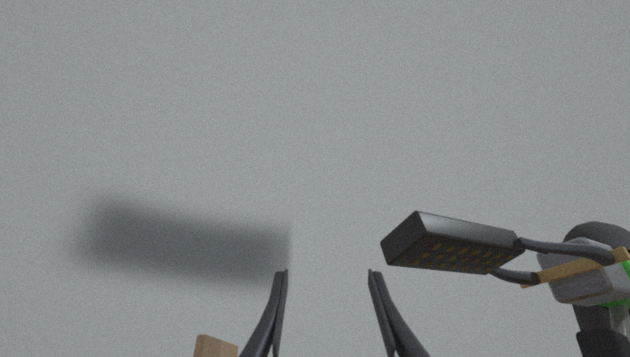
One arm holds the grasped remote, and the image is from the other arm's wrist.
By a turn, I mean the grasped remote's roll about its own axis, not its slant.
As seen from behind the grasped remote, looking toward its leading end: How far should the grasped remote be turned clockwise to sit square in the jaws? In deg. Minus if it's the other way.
-10
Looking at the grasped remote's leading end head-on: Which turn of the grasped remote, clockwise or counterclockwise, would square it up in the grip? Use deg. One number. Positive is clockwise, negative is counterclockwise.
10
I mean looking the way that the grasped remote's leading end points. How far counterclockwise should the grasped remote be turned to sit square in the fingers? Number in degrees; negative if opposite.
10
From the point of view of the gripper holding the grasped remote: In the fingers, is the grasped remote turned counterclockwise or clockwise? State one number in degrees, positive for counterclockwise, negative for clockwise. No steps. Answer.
-10
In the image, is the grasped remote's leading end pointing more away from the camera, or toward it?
Toward
